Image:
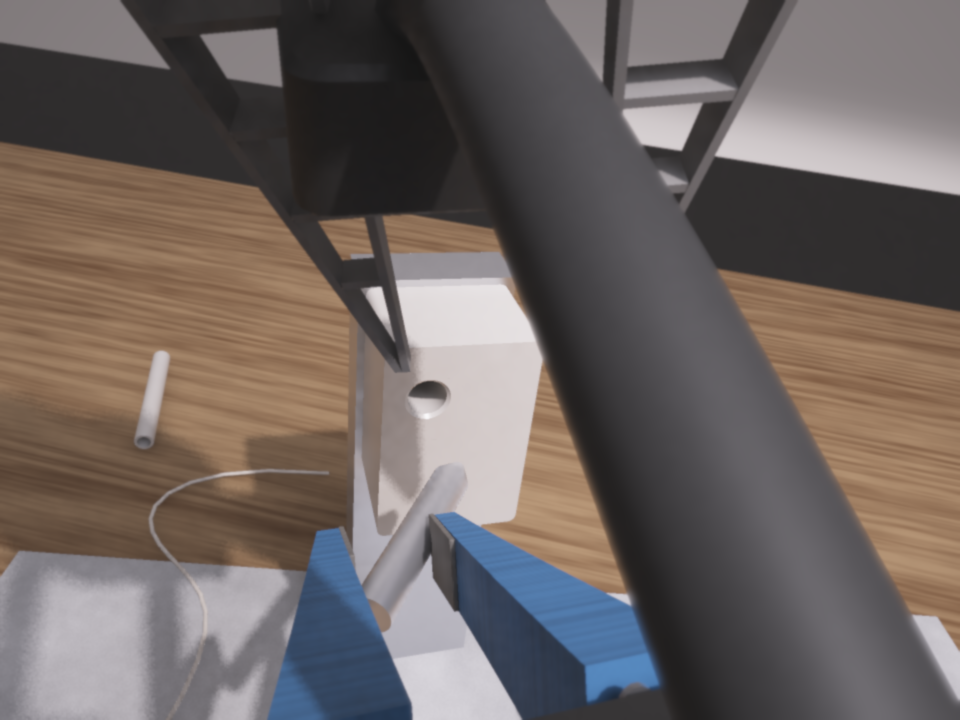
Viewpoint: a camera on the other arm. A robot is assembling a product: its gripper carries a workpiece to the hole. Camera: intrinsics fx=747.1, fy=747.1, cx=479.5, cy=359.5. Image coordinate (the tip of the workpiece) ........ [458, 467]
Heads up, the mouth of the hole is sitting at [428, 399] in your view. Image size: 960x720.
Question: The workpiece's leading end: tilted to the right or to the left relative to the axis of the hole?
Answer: Right

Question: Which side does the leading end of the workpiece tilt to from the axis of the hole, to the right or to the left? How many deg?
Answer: Right, 32°

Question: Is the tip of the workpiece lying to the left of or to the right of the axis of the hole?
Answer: Right

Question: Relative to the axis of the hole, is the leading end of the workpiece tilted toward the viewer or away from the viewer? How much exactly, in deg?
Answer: Away, 13°
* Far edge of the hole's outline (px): [433, 414]
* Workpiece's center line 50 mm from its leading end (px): [386, 588]
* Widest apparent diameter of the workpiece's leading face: 13 px
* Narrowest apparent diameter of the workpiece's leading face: 10 px
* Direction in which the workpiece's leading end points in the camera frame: [0.32, -0.46, 0.82]

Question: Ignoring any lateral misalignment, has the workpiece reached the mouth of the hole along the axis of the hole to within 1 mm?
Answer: No
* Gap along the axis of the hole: 35.6 mm
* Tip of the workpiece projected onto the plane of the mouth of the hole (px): [432, 398]
